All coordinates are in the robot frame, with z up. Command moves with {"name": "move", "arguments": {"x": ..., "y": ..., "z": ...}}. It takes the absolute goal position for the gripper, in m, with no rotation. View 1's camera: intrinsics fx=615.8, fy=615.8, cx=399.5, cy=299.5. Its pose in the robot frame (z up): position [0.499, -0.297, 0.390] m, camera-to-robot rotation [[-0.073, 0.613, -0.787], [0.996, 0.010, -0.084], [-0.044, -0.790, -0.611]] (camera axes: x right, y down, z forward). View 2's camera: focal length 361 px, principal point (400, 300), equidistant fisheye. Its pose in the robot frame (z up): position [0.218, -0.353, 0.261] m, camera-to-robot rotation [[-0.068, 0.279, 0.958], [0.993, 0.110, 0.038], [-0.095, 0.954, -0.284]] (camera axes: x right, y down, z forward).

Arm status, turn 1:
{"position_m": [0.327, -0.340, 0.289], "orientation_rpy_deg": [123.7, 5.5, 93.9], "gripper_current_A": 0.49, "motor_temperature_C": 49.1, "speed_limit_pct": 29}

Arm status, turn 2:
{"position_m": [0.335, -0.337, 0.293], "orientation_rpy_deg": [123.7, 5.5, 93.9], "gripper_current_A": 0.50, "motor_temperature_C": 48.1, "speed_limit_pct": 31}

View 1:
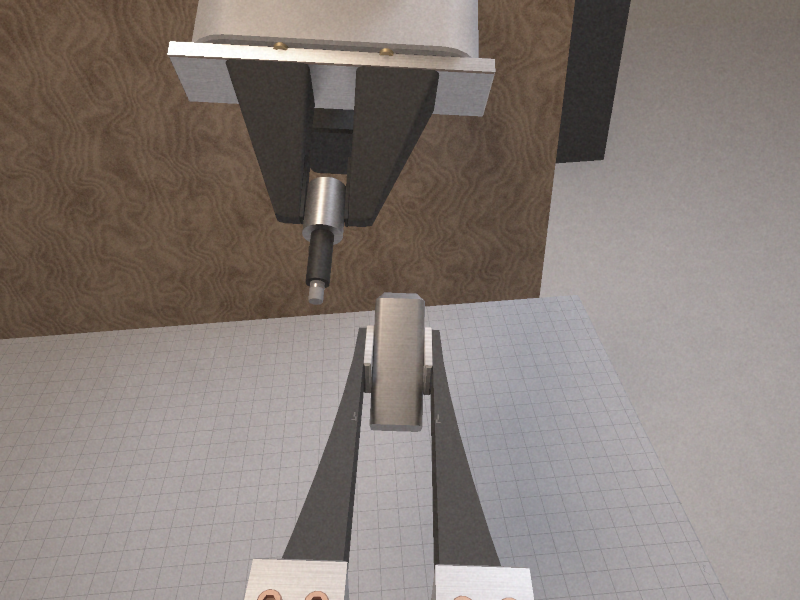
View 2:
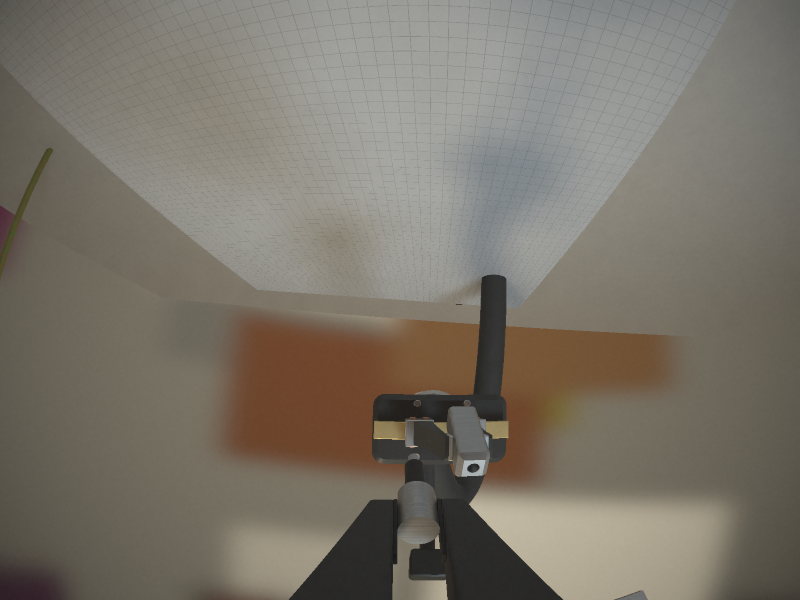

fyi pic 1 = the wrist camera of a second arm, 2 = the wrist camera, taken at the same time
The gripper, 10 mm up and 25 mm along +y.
{"name": "move", "arguments": {"x": 0.335, "y": -0.312, "z": 0.303}}

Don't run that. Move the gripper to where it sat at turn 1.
{"name": "move", "arguments": {"x": 0.327, "y": -0.340, "z": 0.289}}
